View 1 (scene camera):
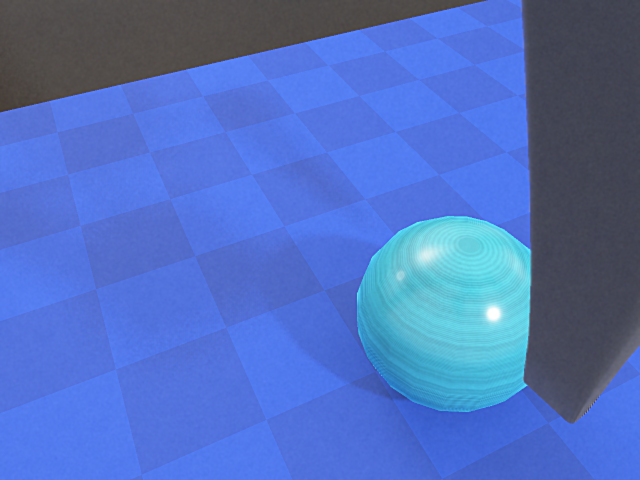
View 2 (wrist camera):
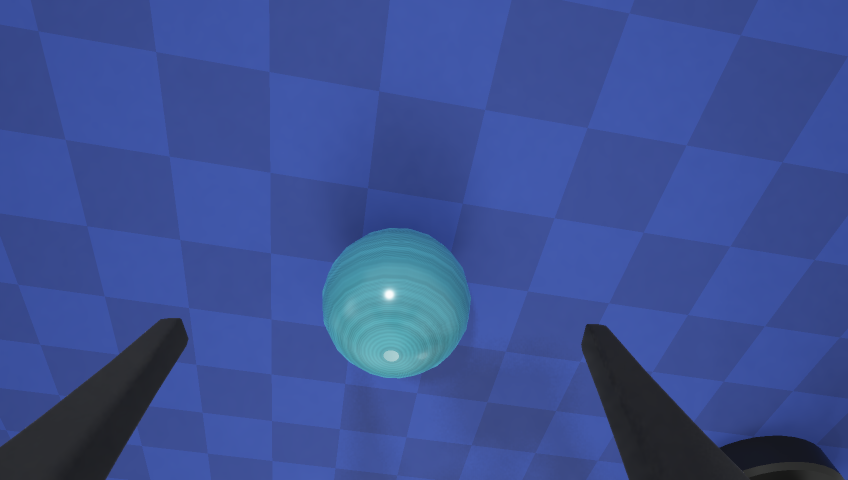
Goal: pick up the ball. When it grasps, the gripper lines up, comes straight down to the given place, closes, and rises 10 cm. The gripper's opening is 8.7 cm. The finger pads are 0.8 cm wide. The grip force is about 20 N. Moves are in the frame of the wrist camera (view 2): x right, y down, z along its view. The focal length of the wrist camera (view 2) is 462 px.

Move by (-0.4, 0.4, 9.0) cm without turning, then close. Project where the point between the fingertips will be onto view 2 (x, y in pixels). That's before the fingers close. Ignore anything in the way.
(391, 298)

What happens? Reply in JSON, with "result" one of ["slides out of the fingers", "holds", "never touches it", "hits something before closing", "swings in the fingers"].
{"result": "holds"}
